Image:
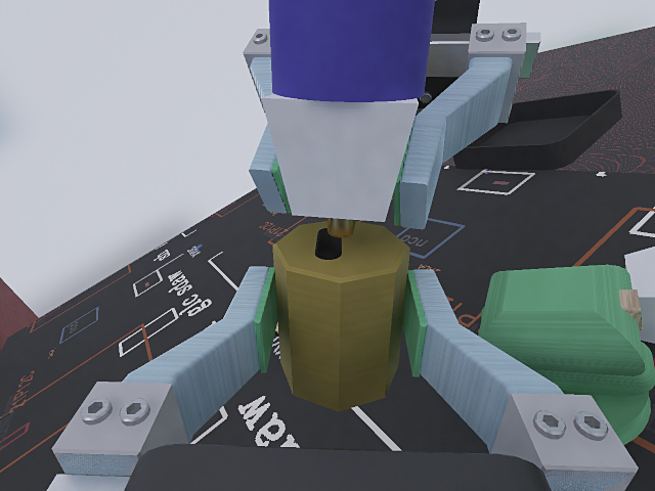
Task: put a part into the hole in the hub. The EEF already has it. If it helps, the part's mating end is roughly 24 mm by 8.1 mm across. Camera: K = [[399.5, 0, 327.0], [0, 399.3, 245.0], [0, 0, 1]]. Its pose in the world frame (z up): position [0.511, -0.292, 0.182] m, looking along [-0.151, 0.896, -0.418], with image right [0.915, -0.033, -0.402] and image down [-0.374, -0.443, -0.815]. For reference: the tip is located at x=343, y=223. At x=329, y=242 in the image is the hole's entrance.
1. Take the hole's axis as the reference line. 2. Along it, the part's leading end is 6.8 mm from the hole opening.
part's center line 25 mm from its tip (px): x=346, y=145
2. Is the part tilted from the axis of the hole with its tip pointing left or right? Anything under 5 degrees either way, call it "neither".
neither
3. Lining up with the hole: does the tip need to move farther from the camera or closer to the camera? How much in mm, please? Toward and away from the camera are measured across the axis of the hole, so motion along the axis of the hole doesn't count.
0.5 mm closer
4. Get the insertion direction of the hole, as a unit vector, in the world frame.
[-0.40, 0.00, -0.92]
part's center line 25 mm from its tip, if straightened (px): x=344, y=145
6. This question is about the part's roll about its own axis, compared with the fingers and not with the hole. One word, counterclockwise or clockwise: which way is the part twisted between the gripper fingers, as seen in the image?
counterclockwise
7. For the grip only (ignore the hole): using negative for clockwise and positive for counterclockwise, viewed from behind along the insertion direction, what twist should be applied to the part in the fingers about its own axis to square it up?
-9°
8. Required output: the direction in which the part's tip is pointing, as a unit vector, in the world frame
[-0.42, 0.00, -0.91]
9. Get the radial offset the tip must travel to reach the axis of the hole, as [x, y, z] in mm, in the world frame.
[-4.3, -0.3, 1.9]
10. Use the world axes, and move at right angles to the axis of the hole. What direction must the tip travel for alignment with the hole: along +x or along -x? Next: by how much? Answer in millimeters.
4.3 mm -x
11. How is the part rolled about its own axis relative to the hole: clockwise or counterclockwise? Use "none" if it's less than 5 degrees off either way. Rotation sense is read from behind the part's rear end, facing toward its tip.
clockwise
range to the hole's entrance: 13.3 cm
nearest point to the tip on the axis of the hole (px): x=329, y=223
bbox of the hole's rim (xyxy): [315, 227, 341, 259]
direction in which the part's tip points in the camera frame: [-0.02, 0.90, 0.44]
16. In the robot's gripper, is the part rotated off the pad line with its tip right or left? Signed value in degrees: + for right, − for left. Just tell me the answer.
-1
